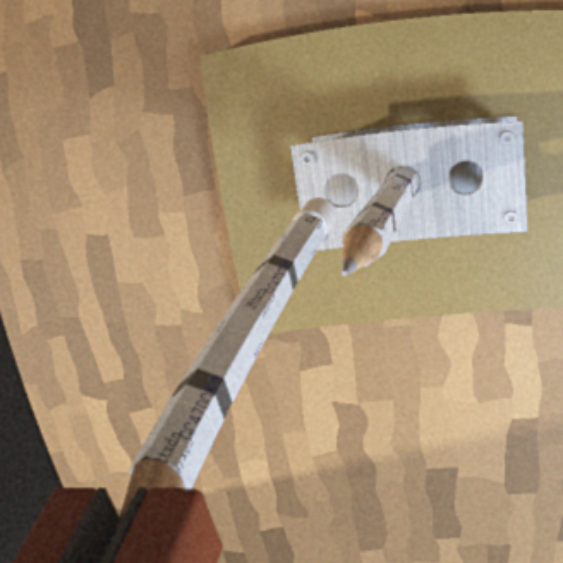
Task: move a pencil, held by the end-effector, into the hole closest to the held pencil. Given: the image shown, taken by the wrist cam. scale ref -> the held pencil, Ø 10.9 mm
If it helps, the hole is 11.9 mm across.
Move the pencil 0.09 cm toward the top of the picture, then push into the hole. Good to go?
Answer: Not yet. Swing the pencil's rear end 7° toward the top of the picture, pivoting on its leading end. Then make that move, and slide it straight in.
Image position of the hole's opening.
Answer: (341, 190)
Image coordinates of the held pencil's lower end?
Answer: (319, 213)
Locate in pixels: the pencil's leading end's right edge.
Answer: (333, 212)
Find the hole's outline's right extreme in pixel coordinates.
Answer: (357, 189)
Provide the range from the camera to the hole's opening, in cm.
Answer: 24.5 cm
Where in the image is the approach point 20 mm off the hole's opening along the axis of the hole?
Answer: (329, 200)
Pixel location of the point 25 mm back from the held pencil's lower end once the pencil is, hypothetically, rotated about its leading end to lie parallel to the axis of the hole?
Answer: (299, 231)
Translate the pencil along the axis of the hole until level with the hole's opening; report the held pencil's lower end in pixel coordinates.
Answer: (341, 192)
